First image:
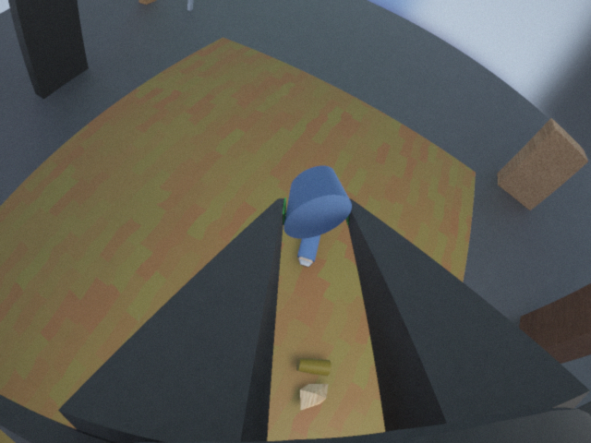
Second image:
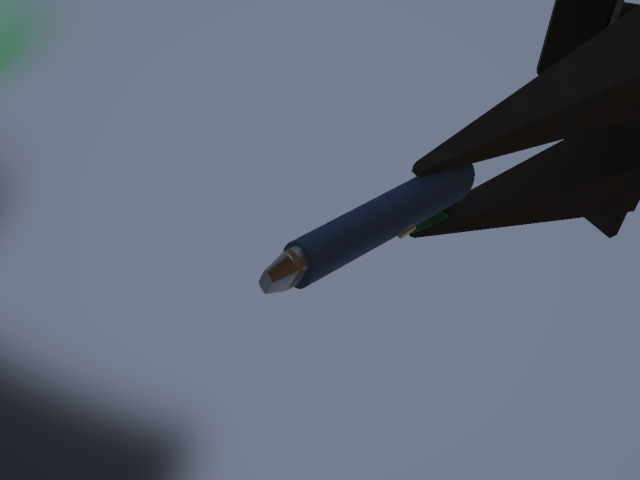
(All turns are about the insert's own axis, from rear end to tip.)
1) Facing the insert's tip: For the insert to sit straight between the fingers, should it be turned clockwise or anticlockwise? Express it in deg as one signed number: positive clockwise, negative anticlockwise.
-25
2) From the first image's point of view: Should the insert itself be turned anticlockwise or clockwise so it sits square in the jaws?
clockwise
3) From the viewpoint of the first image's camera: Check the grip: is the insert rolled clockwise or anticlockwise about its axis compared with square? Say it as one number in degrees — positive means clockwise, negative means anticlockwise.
-25
